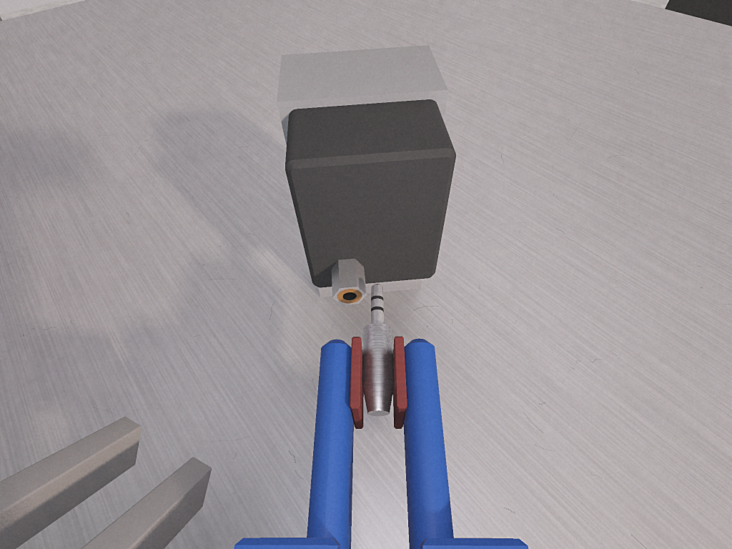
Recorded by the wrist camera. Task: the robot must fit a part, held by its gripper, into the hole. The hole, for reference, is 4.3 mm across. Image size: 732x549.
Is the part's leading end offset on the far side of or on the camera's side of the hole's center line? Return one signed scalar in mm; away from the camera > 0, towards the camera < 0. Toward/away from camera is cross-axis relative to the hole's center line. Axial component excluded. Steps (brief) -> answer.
Tip at [377, 286], hole at [349, 296]
Gap along the axis ≈ 1.3 mm
Pushed straight in, it lands at [376, 282]
Its miss has a component of 10.9 px towards the camera
Scale that way ≈ 1.96 px/mm
Offset = 10.9 / 1.96 = 5.6 mm
Answer: -5.6

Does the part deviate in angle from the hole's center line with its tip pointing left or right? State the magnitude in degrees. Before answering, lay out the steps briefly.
Tip at [377, 286]
30 mm back along its center line: [378, 388]
If it were straight, that would be at [389, 385]
The difference has a component of 11.4 px left
At about 4.09 px/mm, that's 11.4 / 4.09 = 2.8 mm
Its back end leans asin(2.8 / 30) = 5° that way, so its tip points right
Answer: right, 5°

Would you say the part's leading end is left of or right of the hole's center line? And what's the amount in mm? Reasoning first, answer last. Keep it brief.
Tip at [377, 286], hole at [349, 296]
Gap along the axis ≈ 1.3 mm
Pushed straight in, it lands at [376, 282]
Its miss has a component of 28.1 px right
Scale that way ≈ 3.37 px/mm
Offset = 28.1 / 3.37 = 8.3 mm
Answer: right, 8.3 mm

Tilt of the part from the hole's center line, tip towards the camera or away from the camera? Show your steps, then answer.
If it were straight, the part would be seen about 54° from end-on
It's seen about 57° from end-on
Its back end leans 57 - 54 = 3° away from the camera, so its tip points towards the camera
Answer: towards

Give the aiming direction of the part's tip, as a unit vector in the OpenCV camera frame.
[0.00, -0.83, 0.56]

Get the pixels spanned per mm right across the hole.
3.3

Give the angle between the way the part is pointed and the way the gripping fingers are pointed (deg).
0°

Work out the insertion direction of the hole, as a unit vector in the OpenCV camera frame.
[-0.09, -0.79, 0.60]
